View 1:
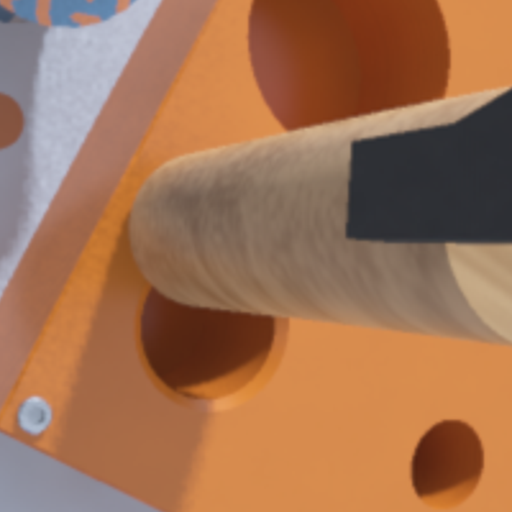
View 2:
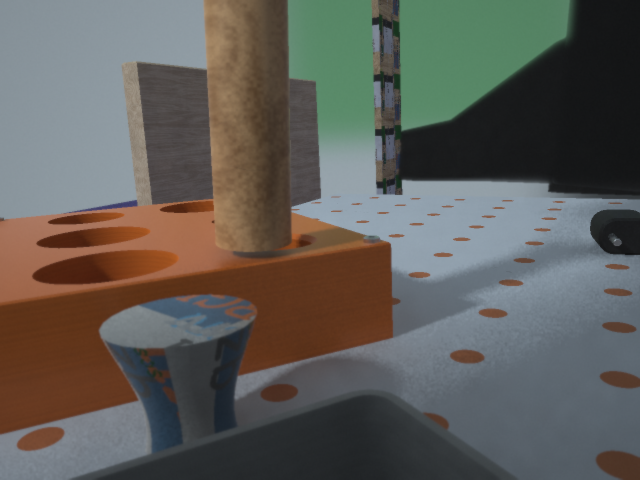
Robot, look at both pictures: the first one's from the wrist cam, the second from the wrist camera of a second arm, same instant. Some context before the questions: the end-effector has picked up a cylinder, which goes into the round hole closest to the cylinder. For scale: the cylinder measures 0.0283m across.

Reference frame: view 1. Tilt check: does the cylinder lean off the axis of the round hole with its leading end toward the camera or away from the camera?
away
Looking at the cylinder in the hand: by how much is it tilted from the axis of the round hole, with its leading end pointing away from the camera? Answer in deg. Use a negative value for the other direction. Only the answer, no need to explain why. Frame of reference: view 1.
3.5
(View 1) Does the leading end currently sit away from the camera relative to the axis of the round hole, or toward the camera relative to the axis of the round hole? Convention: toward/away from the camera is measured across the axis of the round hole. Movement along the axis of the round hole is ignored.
toward
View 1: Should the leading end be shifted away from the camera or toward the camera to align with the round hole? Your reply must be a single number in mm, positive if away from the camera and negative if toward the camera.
5.8
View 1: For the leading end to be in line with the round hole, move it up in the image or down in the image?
down
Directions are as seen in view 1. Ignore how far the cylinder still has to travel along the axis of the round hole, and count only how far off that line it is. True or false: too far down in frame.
False
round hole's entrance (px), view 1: (214, 327)
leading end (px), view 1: (202, 229)
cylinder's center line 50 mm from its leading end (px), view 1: (326, 224)
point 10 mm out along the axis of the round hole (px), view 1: (237, 330)
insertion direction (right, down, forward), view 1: [-0.39, -0.10, 0.92]
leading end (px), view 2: (254, 241)
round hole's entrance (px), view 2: (277, 241)
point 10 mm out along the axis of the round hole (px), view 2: (275, 217)
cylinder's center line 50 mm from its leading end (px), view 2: (249, 104)
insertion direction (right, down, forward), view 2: [0.04, 0.98, 0.20]
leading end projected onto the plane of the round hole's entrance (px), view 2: (254, 252)
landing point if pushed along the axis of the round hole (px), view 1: (193, 229)
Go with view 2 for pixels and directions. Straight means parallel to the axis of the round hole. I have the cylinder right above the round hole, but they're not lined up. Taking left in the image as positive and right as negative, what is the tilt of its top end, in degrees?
-2.2°
